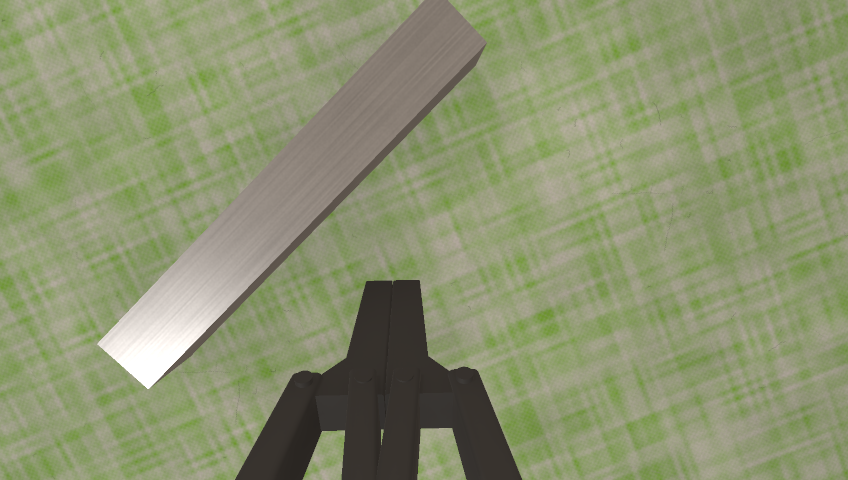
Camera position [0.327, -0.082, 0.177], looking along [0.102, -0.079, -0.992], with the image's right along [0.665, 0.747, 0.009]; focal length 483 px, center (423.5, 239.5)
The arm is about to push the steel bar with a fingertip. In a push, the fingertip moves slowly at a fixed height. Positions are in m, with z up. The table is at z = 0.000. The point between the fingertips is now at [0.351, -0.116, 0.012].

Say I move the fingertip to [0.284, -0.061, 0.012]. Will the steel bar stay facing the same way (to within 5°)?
No

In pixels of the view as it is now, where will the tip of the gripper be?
[380, 33]

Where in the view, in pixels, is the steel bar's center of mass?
[296, 196]
